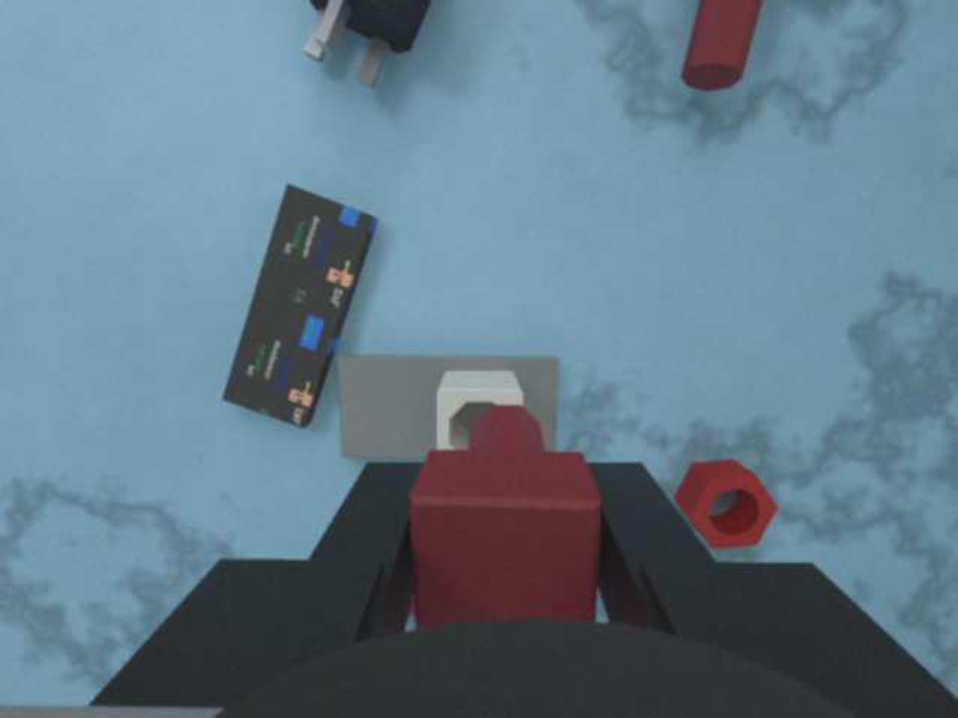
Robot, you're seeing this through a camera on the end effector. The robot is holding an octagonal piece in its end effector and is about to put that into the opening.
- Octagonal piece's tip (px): (507,435)
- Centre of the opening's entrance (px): (479,431)
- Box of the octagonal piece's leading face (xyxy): [474, 404, 539, 466]
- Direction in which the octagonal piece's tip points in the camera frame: [0.07, -0.18, 0.98]
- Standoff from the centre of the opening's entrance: 20.8 mm
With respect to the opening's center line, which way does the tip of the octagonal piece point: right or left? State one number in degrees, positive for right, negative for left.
4
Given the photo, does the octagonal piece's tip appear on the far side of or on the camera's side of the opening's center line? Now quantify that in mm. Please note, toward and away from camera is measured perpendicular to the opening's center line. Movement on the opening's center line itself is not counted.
Camera's side, 4.7 mm
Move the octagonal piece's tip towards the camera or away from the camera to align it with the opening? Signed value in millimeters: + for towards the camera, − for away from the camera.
-4.7
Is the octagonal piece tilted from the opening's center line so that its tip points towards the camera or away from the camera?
Towards
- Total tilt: 5°
